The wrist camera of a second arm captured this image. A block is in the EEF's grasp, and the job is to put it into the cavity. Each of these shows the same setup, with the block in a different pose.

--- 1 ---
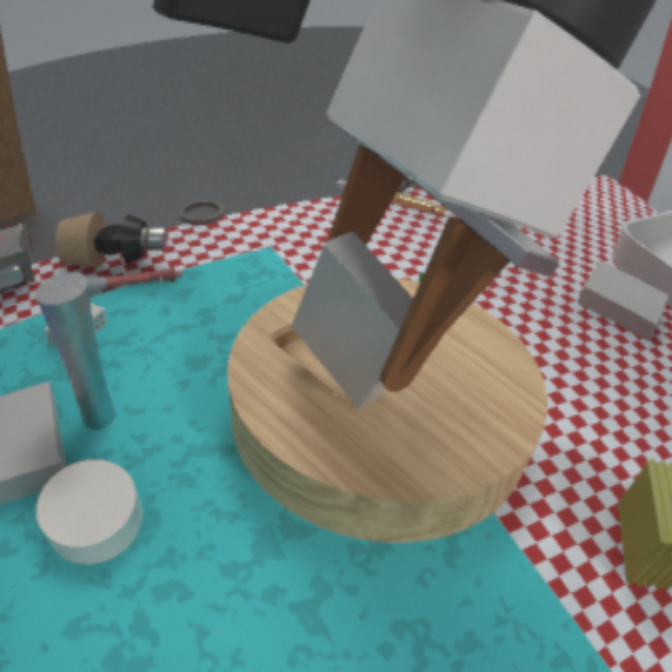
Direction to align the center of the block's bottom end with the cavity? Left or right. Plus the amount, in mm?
left, 4.0 mm
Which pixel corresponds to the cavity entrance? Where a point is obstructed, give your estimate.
(327, 357)
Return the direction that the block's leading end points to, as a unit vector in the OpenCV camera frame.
[-0.28, 0.33, 0.90]

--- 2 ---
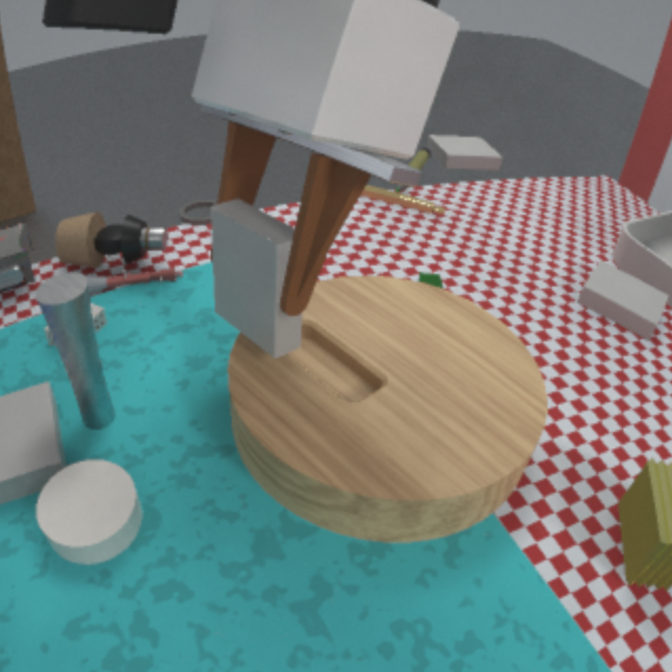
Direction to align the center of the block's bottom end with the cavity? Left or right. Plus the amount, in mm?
right, 32.0 mm
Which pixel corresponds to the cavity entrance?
(327, 357)
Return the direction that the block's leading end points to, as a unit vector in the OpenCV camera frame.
[-0.08, 0.66, 0.75]

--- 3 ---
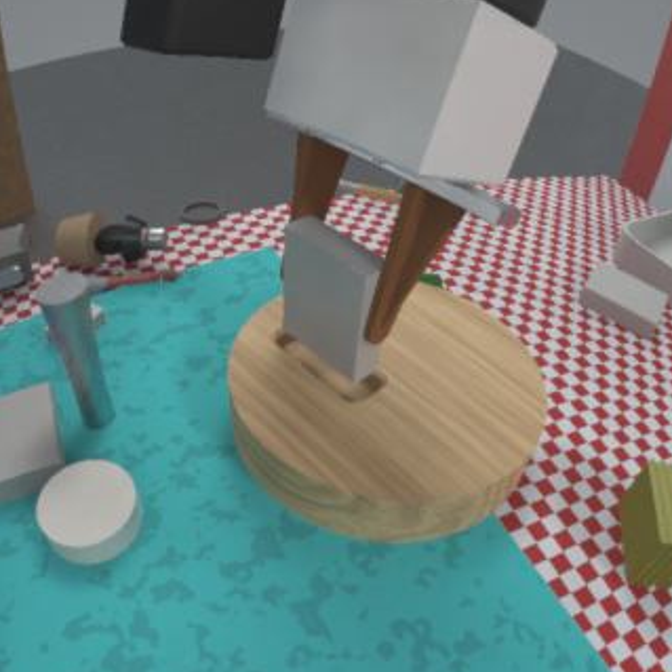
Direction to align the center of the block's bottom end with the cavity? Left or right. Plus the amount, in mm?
0.0 mm
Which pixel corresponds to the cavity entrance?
(327, 357)
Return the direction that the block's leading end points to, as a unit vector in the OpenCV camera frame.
[-0.07, 0.59, 0.80]

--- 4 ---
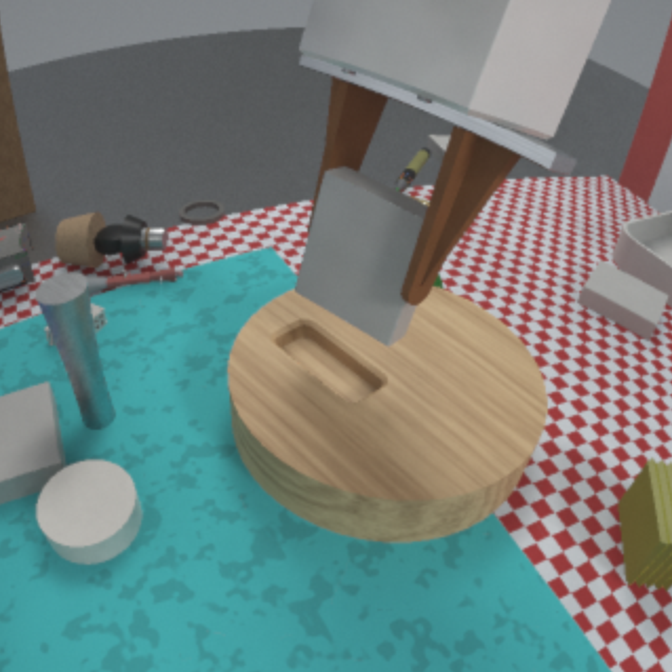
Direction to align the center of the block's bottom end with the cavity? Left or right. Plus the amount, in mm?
left, 7.2 mm
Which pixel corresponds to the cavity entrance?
(327, 357)
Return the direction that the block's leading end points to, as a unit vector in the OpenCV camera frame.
[-0.24, 0.64, 0.73]

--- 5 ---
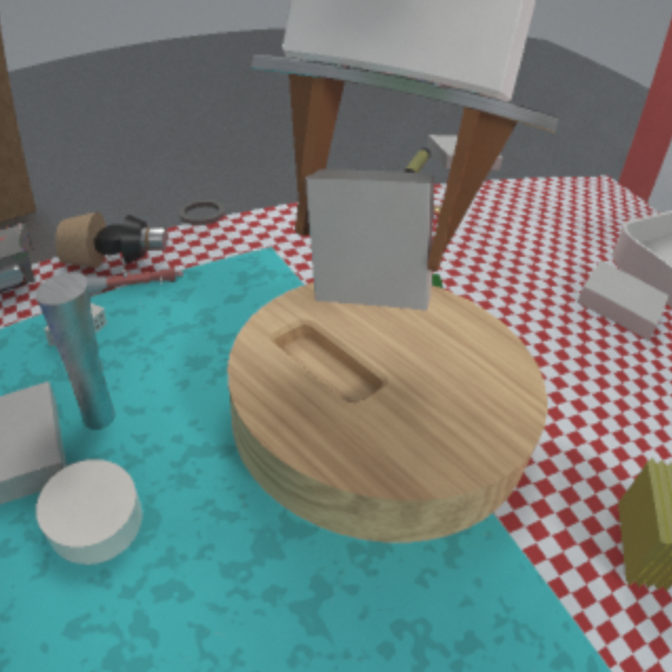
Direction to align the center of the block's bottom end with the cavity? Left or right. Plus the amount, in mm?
left, 16.5 mm
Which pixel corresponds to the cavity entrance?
(327, 357)
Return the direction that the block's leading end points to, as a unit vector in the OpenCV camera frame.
[0.05, 0.71, 0.70]

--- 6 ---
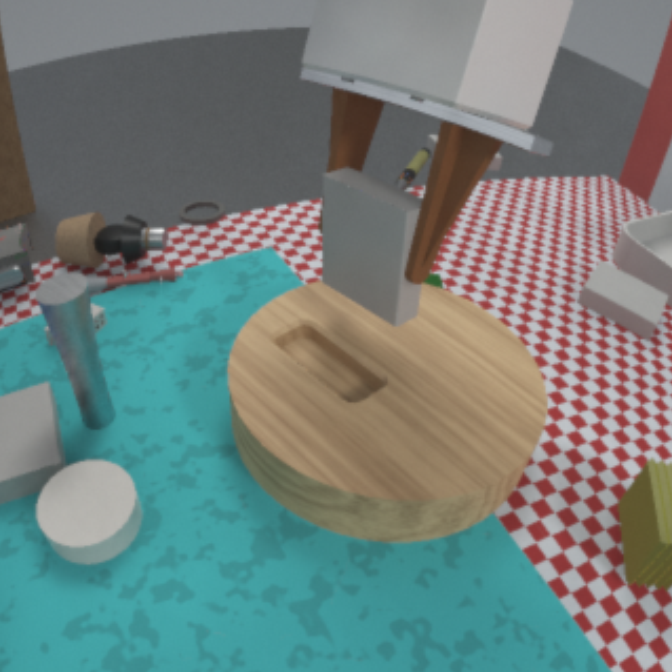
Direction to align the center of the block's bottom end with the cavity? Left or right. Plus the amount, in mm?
left, 14.9 mm
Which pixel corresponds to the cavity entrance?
(327, 357)
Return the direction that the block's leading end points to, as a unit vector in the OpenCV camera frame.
[-0.03, 0.63, 0.78]

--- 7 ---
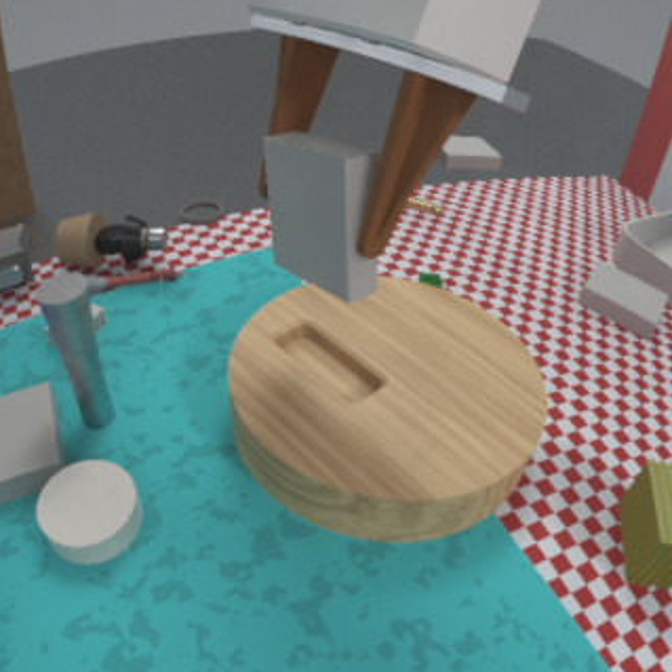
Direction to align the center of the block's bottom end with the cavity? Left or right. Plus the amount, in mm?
right, 4.4 mm
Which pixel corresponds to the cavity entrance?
(327, 357)
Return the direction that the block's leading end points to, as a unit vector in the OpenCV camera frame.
[0.03, 0.69, 0.72]
